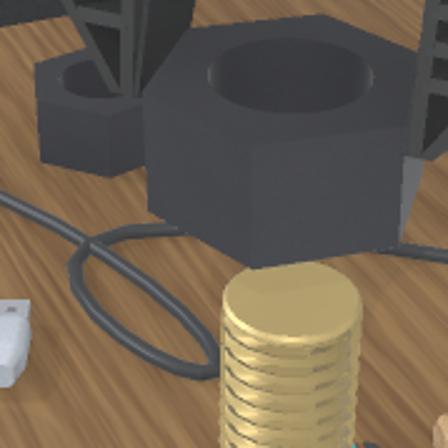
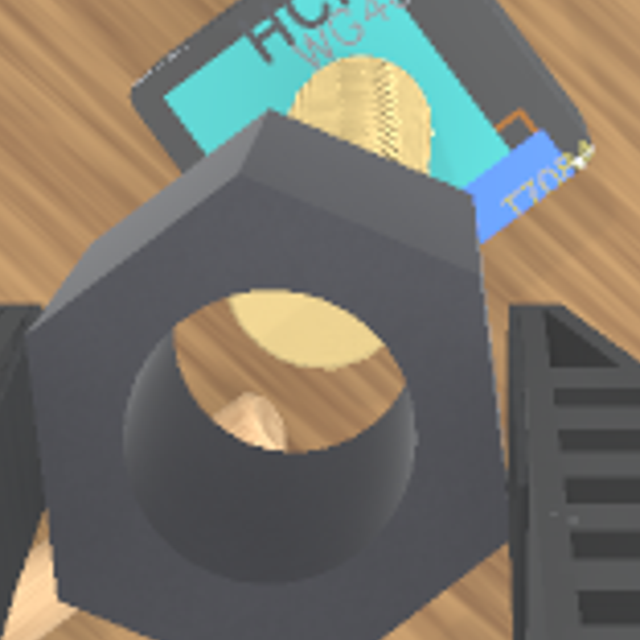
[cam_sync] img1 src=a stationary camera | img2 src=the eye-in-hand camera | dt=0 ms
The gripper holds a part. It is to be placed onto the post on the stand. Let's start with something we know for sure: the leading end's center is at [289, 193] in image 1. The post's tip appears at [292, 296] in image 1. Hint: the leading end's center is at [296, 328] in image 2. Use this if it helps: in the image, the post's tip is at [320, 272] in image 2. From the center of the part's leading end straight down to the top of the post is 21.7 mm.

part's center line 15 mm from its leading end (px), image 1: [290, 106]
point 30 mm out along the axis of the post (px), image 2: [283, 401]
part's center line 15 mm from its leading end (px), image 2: [277, 404]
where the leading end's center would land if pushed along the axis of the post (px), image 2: [321, 246]
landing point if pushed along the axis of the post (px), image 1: [285, 306]
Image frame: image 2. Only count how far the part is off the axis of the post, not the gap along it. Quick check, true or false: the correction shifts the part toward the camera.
False
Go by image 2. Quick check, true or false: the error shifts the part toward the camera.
True
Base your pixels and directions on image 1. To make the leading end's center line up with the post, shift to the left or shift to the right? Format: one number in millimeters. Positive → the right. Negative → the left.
+1.1
